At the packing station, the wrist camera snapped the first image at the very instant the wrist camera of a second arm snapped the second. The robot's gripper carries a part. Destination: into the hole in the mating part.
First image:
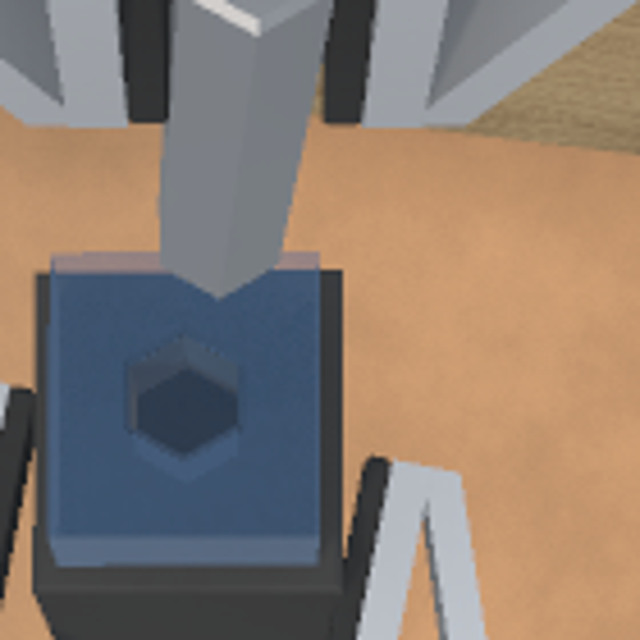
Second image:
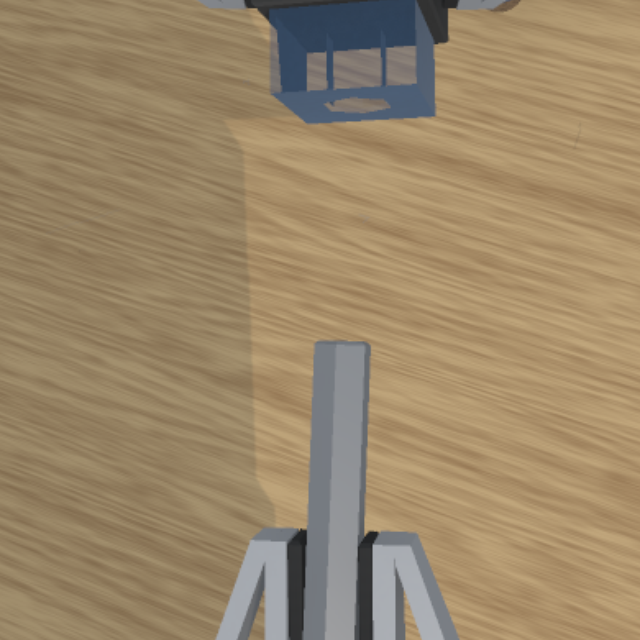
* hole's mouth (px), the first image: [183, 393]
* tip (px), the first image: [218, 234]
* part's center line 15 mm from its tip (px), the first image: [232, 129]
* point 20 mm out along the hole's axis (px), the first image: [173, 295]
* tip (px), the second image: [342, 340]
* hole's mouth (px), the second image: [357, 105]
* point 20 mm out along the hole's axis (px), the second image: [360, 289]
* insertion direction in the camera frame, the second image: [-0.01, -1.00, 0.06]
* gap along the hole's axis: 25.5 mm
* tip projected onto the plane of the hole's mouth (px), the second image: [339, 109]
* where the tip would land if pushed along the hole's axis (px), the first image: [224, 368]
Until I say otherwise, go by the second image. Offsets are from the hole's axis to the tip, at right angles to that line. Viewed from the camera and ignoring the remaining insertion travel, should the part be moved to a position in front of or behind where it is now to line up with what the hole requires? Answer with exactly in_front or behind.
in_front
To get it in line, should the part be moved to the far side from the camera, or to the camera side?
To the camera side, 1.8 mm.
